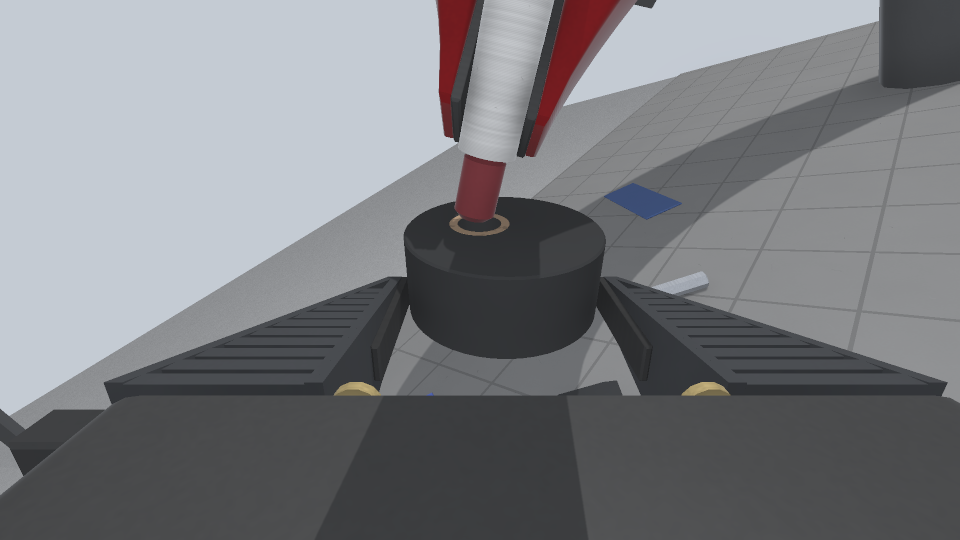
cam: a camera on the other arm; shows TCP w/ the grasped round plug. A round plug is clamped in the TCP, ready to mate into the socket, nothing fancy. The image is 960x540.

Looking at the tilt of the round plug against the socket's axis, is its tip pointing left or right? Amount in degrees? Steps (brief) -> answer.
Tip at (473, 216)
30 mm back along its center line: (505, 67)
If it were straight, that would be at (472, 63)
The difference has a component of 33.1 px right
At about 5.44 px/mm, that's 33.1 / 5.44 = 6.1 mm
Its back end leans asin(6.1 / 30) = 12° that way, so its tip points left
Answer: Left, 12 degrees

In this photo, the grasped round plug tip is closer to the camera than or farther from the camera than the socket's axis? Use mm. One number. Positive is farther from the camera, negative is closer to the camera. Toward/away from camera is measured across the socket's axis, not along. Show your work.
Tip at (473, 216), socket at (479, 223)
Gap along the axis ≈ 1.4 mm
Pushed straight in, it lands at (473, 222)
Its miss has a component of 0.5 px farther from the camera
Scale that way ≈ 1.76 px/mm
Offset = 0.5 / 1.76 = 0.3 mm
Answer: 0.3

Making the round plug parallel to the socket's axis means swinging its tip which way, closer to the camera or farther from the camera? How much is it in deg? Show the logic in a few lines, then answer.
If it were straight, the round plug would be seen about 68° from end-on
It's seen about 69° from end-on
Its back end leans 69 - 68 = 1° farther from the camera, so its tip points closer to the camera
Answer: Farther, 1 degree

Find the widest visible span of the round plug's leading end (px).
28 px

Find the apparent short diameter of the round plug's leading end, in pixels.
10 px

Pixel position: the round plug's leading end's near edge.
(473, 222)
